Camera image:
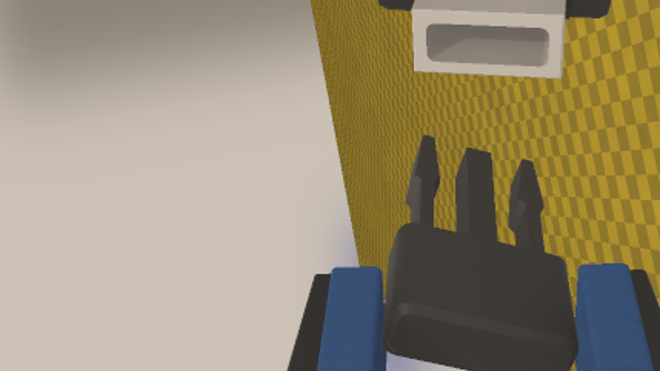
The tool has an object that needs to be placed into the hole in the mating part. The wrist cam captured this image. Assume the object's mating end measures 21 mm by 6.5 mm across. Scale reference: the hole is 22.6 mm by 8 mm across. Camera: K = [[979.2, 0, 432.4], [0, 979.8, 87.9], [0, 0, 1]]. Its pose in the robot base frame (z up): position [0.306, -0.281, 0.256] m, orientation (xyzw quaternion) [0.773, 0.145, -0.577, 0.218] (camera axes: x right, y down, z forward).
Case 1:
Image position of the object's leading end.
(473, 163)
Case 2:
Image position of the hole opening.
(487, 45)
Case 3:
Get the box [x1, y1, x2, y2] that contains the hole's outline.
[425, 23, 549, 67]
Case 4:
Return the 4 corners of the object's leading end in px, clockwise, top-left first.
(423, 134), (533, 161), (521, 191), (412, 165)
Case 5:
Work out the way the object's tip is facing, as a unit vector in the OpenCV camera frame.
[0.01, -0.51, 0.86]
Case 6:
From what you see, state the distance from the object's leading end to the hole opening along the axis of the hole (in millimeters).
26.4
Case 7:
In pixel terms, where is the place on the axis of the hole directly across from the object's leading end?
(470, 121)
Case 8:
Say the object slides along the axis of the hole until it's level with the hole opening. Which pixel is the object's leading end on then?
(488, 83)
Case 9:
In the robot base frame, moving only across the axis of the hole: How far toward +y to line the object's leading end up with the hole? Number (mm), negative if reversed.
8.2
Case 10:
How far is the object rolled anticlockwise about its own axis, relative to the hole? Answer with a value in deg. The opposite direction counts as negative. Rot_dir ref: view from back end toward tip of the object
-18
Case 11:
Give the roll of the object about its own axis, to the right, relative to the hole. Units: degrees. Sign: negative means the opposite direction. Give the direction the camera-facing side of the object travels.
18
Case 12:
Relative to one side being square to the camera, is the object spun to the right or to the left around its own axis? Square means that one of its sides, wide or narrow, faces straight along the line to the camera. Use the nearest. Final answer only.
right
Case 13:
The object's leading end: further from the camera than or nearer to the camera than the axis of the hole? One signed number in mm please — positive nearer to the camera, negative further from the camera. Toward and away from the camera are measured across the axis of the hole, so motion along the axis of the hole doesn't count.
-8.0
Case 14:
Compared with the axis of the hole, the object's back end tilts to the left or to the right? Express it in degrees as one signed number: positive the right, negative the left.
8
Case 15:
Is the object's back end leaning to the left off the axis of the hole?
no
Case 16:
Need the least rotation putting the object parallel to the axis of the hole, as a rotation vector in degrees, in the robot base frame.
[0, -8, 0]
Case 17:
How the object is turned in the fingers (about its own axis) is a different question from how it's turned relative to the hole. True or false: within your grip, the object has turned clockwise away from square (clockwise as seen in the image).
True
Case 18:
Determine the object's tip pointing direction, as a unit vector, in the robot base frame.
[-0.95, 0.01, -0.30]
